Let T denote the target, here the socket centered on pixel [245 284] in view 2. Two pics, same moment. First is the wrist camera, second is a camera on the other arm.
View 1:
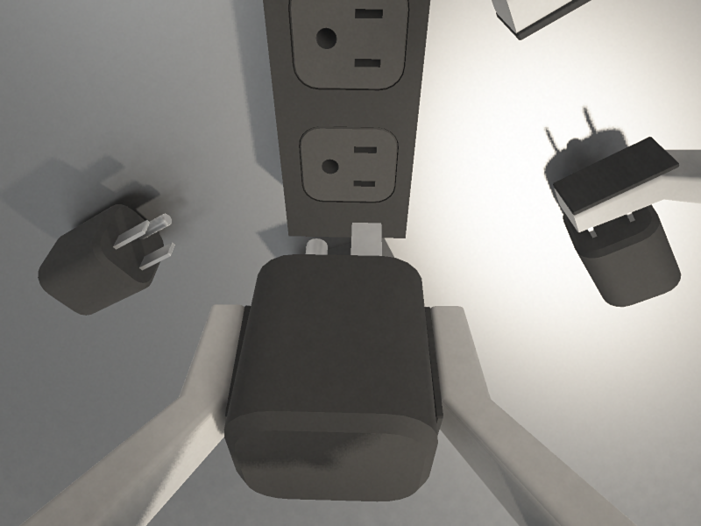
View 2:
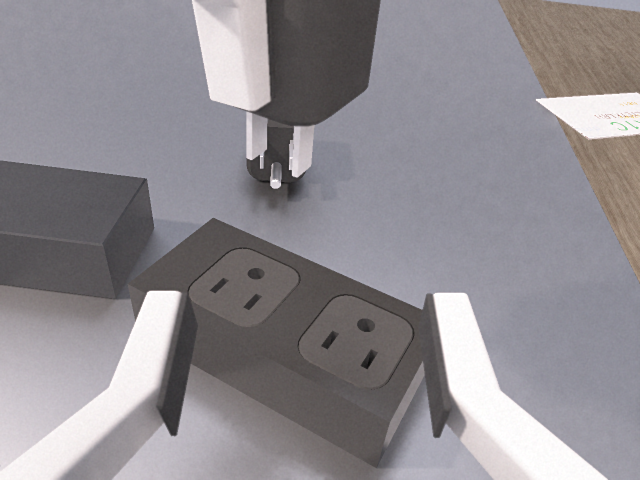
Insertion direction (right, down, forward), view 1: [0.03, -0.70, 0.71]
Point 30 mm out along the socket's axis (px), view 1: (345, 228)
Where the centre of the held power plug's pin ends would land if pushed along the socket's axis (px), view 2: (282, 302)
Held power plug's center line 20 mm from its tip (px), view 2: (294, 75)
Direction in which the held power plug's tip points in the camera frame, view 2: [-0.08, 0.76, 0.64]
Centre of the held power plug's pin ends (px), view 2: (290, 154)
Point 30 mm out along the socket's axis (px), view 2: (244, 207)
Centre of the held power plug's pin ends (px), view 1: (343, 245)
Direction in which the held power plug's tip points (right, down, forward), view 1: [0.03, -0.70, 0.71]
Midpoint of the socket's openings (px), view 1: (348, 167)
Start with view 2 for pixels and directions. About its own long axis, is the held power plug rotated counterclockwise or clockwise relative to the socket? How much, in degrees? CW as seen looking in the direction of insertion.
0 deg
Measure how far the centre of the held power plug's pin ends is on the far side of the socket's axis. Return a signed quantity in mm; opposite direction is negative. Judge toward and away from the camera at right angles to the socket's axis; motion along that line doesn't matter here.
-8.0
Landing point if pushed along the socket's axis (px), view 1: (349, 127)
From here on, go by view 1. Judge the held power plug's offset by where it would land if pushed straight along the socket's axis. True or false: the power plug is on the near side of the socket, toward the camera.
True
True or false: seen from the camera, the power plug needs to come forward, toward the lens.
False
